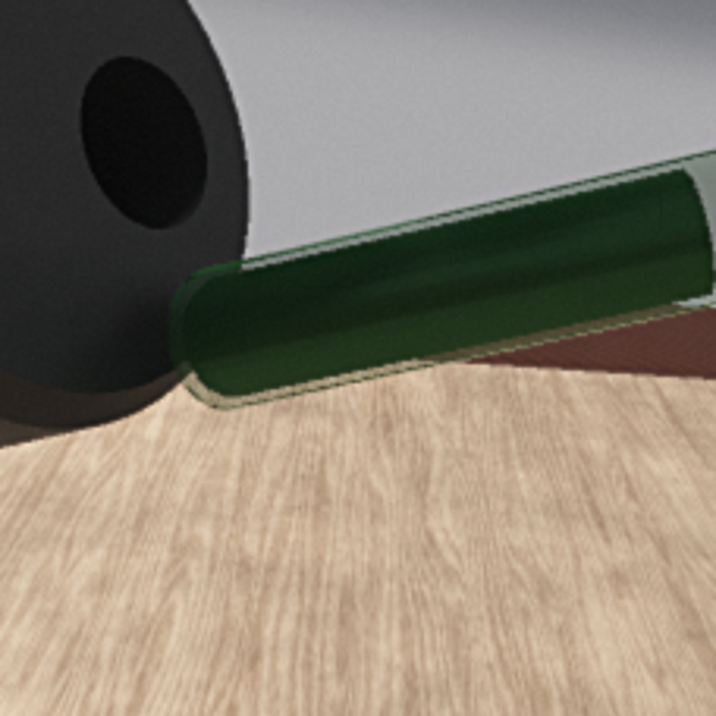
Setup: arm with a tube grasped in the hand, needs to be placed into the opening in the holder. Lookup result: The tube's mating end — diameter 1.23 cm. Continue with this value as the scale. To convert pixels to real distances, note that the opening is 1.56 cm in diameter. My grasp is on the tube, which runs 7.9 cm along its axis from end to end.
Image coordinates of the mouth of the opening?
[147, 142]

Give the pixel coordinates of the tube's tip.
[209, 340]

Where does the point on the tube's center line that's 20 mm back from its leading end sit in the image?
[425, 292]

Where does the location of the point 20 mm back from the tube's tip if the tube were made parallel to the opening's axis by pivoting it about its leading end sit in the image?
[418, 290]

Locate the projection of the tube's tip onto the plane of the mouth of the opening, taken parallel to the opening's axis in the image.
[184, 346]

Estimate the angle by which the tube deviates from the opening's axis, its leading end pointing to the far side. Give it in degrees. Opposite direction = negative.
-3.0

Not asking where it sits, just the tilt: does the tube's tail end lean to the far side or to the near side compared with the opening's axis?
far side

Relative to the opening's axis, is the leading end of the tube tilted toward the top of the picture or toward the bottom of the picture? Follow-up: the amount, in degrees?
1.0 degrees up

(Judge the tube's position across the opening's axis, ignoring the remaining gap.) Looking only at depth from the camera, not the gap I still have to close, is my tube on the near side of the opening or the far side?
It's on the near side.

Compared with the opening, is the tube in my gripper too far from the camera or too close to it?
It's too close to the camera.
